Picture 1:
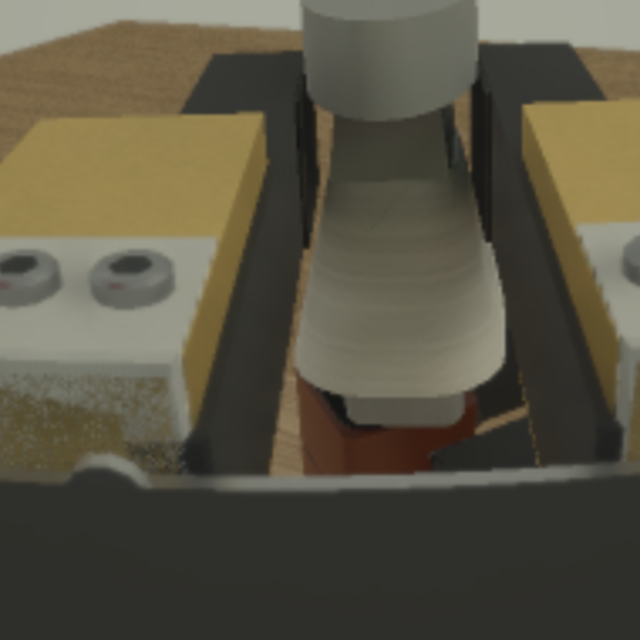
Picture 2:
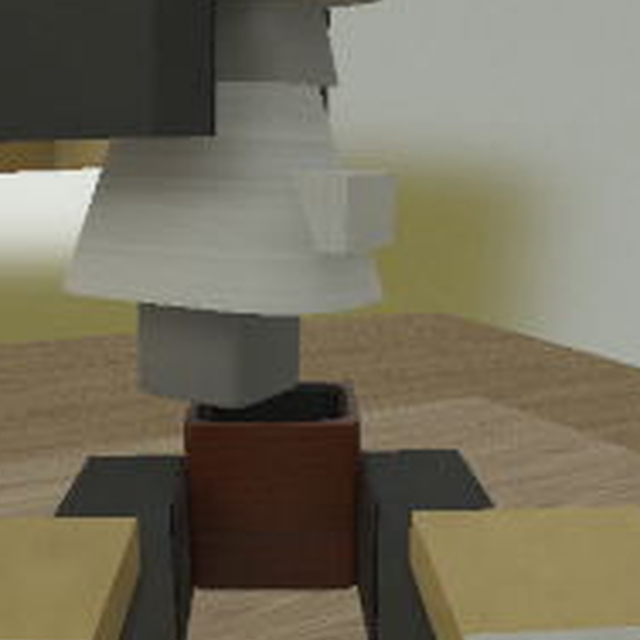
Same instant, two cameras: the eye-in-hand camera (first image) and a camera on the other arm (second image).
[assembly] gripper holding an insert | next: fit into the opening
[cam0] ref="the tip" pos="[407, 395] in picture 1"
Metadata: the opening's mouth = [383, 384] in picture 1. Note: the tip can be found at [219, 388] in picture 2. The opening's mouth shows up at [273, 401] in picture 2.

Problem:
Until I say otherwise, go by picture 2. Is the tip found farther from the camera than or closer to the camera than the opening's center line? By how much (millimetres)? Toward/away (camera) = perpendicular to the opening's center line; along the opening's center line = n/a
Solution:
0 mm

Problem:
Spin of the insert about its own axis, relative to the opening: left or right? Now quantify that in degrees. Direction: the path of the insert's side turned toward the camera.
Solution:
Left, 29.6 degrees

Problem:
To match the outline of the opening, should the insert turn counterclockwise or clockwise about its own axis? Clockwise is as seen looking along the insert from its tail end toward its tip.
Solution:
Counterclockwise

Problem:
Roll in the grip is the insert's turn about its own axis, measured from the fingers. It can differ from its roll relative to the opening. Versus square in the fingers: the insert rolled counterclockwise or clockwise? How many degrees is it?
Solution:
Clockwise, 5.2 degrees

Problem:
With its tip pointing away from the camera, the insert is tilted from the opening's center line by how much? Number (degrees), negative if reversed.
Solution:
-0.1

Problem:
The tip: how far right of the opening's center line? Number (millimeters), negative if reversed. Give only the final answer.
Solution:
-7

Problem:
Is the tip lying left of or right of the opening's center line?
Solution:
Left
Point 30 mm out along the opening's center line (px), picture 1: [379, 219]
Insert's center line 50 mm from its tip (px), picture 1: [394, 88]
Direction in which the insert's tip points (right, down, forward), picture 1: [0.05, 0.96, 0.26]
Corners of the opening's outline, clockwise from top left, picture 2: [210, 386], [337, 384], [343, 419], [200, 421]
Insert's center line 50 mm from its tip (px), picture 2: [223, 22]
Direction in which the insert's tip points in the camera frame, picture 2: [-0.01, 0.95, 0.31]
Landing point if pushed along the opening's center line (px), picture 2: [219, 403]
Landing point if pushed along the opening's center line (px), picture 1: [407, 406]

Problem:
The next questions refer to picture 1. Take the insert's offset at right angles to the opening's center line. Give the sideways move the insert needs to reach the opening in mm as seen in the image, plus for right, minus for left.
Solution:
-4 mm

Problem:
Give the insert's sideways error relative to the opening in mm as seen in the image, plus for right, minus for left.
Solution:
+4 mm
